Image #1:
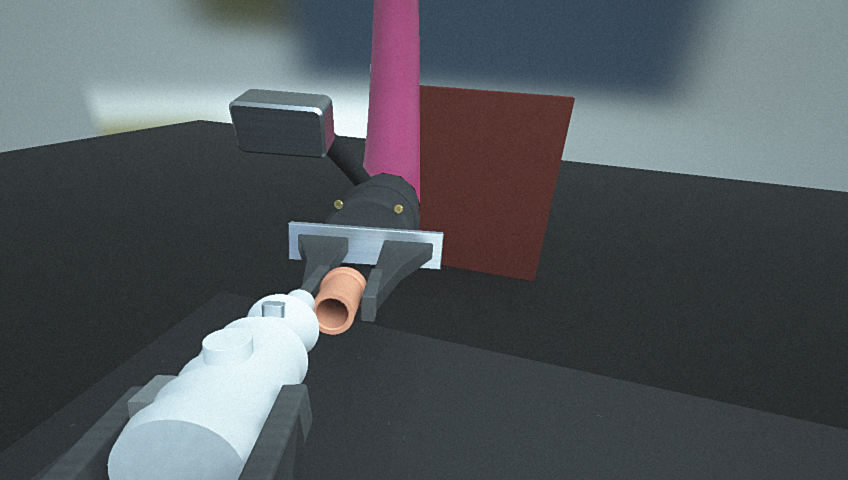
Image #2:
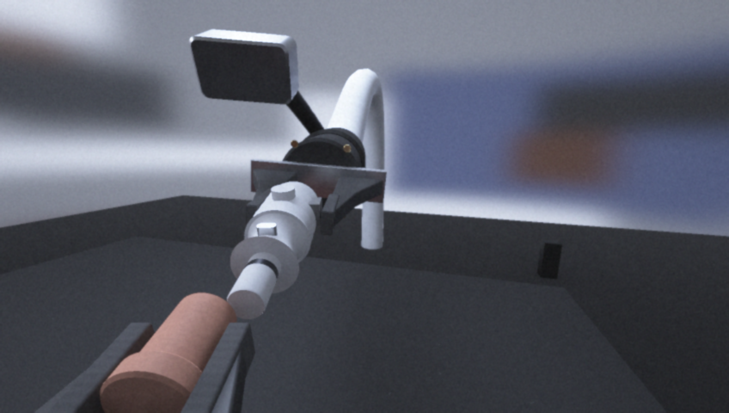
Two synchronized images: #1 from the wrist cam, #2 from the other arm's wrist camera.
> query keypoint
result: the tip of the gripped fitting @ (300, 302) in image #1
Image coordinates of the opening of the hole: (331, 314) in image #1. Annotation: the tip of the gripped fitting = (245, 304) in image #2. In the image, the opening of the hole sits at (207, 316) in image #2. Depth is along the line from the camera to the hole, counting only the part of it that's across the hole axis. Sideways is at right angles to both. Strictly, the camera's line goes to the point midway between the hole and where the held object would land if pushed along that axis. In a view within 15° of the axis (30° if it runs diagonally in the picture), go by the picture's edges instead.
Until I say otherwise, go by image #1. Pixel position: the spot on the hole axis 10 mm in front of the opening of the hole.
(324, 328)
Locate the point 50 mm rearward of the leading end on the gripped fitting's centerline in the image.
(228, 405)
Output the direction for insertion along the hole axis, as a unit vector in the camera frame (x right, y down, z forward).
[-0.02, -0.25, 0.97]
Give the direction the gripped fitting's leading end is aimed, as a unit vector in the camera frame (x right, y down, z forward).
[-0.03, -0.25, 0.97]
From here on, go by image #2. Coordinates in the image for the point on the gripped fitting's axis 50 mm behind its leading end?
(287, 220)
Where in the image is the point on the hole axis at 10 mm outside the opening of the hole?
(223, 291)
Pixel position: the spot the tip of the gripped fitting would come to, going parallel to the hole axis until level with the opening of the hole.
(245, 305)
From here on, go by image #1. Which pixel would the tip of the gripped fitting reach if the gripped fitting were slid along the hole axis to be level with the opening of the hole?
(300, 302)
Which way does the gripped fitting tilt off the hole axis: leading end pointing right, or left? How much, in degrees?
Left, 1°
